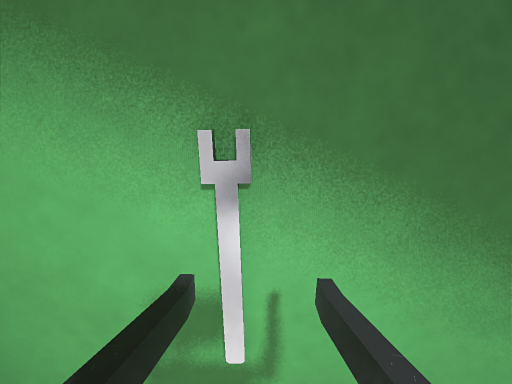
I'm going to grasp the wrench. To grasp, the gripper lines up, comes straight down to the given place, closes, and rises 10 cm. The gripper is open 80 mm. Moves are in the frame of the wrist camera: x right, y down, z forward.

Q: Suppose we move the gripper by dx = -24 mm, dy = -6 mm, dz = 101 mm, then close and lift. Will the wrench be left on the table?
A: No.
